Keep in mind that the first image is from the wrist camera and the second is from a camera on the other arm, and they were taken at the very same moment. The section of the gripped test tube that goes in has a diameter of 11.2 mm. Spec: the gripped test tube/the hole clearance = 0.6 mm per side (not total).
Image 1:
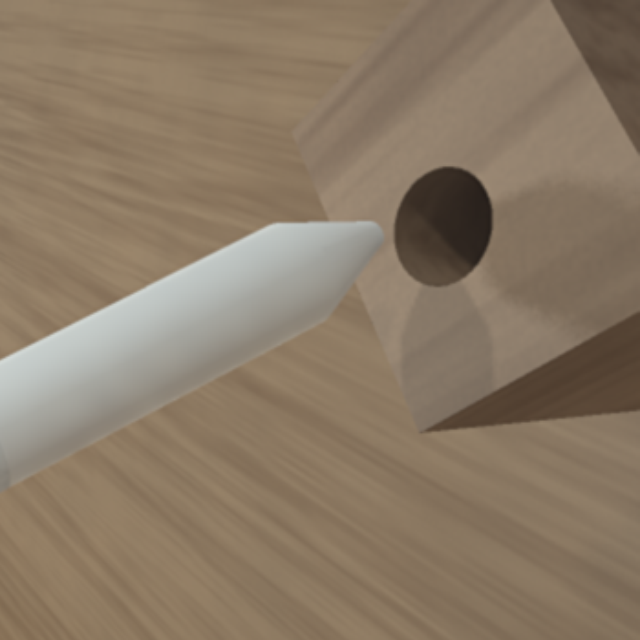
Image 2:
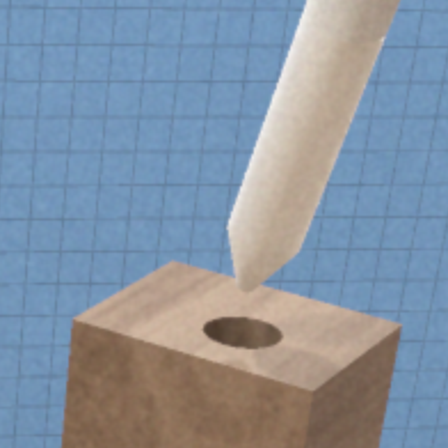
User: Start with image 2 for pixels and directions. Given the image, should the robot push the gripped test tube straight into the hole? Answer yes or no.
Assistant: No. Tilt the gripped test tube's back end 10 deg left and 20 deg away from the camera, pivoting on its tip. Move the gripped test tube 0.6 mm right and 1.0 mm away from the camera. Then slide it straight in.
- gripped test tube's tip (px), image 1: x=373, y=234
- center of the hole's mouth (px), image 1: x=440, y=227
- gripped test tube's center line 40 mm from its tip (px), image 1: x=43, y=403
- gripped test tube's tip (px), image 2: x=245, y=285
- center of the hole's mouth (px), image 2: x=242, y=332
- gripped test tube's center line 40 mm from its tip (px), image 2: x=330, y=62
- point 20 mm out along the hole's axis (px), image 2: x=260, y=203
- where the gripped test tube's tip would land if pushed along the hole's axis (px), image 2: x=238, y=334
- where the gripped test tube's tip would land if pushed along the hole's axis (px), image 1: x=432, y=232
